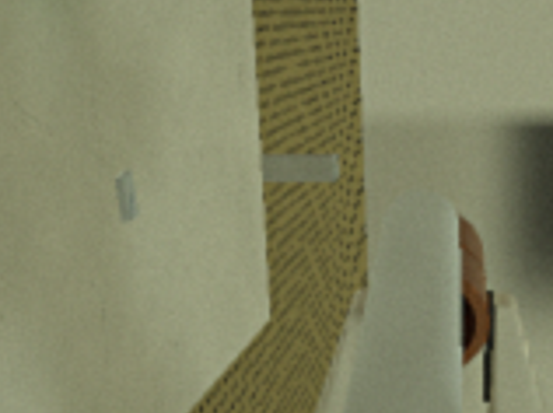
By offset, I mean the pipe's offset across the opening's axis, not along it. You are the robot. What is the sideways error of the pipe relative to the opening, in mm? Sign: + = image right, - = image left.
-3.4 mm
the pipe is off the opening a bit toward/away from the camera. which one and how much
toward, 21.3 mm
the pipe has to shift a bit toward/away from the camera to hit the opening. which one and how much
away, 21.3 mm
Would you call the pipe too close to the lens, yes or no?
Yes
